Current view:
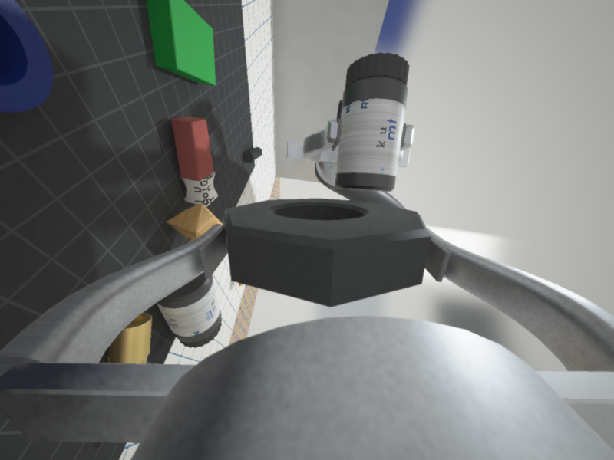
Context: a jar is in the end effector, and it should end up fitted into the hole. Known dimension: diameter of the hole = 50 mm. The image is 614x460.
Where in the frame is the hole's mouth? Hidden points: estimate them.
[318, 209]

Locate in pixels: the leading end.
[363, 189]

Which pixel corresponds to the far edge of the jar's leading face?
[361, 190]

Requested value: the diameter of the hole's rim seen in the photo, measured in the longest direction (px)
92 px

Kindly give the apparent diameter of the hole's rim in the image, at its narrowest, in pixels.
16 px

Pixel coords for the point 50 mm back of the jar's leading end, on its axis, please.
[371, 118]

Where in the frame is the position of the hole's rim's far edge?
[323, 202]

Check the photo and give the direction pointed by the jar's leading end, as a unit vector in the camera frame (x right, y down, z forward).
[-0.07, 0.98, 0.18]

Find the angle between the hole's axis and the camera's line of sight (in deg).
80°

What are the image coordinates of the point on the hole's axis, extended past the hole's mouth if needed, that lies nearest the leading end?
[318, 196]

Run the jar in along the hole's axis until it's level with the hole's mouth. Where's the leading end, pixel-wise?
[362, 199]

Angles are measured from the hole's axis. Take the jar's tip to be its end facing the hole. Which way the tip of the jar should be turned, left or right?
It should be turned to the right.

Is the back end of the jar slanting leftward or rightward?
It slants rightward.

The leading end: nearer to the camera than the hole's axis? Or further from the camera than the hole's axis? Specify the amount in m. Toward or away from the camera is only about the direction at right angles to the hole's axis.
Hard to tell from this view: somewhere between 0.0420 m further and 0.0540 m further. A closer look or another angle would help.

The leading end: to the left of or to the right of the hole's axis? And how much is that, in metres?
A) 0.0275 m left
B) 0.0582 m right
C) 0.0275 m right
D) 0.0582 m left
C

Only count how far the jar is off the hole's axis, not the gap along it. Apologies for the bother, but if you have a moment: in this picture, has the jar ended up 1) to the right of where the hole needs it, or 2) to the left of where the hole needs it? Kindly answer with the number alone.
1

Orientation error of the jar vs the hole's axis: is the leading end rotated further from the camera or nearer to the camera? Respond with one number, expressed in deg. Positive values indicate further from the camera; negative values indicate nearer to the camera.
-6

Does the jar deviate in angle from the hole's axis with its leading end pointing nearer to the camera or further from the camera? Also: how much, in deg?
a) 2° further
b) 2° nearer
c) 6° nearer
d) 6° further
c
